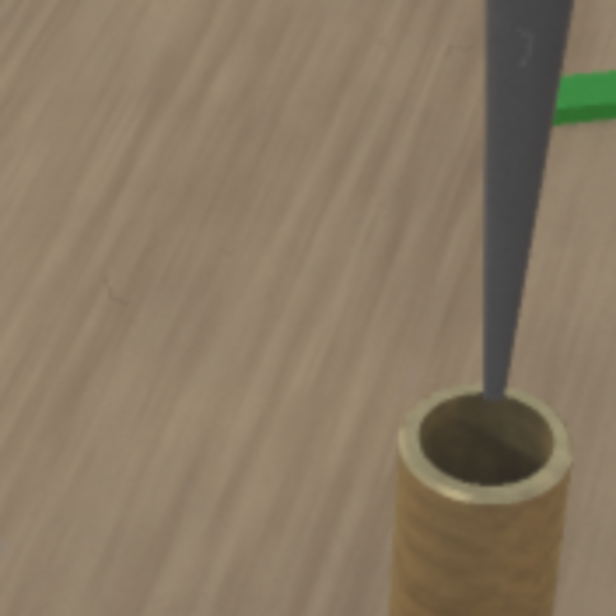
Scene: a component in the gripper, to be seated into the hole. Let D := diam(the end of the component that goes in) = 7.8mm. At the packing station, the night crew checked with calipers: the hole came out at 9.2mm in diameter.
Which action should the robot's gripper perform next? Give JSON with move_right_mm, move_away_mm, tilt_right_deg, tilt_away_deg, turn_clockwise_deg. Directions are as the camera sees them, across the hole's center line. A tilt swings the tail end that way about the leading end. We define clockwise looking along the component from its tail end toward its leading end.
{"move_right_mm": -0.2, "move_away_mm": -0.5, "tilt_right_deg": 0, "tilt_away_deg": 0, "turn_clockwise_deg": 0}
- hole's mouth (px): [486, 438]
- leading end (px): [493, 393]
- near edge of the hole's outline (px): [482, 485]
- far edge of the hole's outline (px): [490, 393]
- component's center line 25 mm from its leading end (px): [522, 81]
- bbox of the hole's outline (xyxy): [418, 392, 554, 486]
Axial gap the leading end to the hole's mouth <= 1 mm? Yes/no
no
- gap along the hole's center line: 4 mm
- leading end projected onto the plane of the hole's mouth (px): [490, 433]
